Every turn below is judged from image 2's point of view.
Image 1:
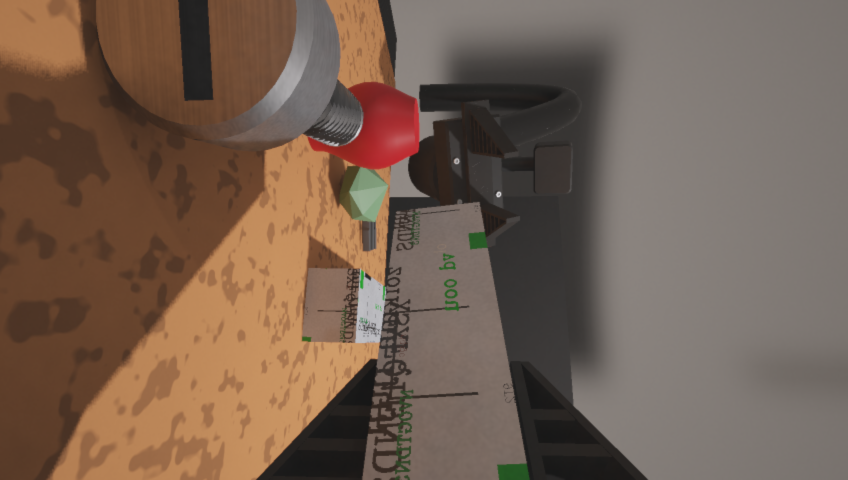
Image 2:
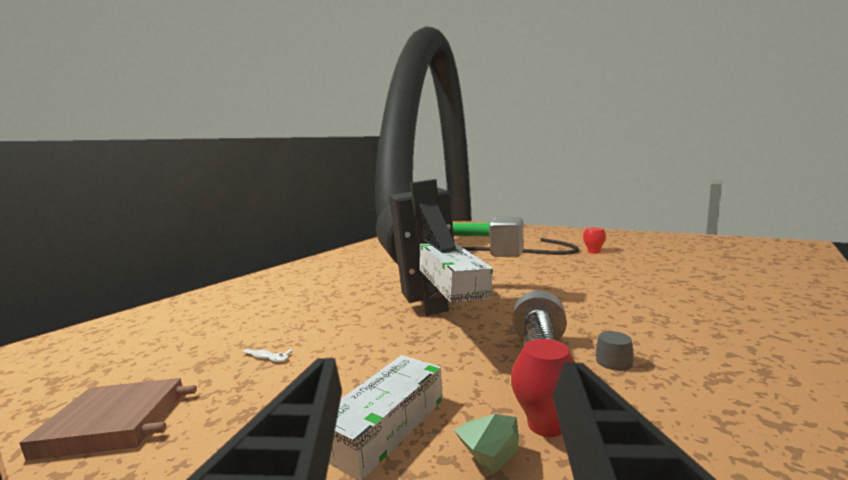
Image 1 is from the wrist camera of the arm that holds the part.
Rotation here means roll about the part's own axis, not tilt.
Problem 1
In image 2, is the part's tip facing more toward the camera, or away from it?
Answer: Toward

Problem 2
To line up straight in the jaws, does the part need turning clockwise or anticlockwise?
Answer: Anticlockwise
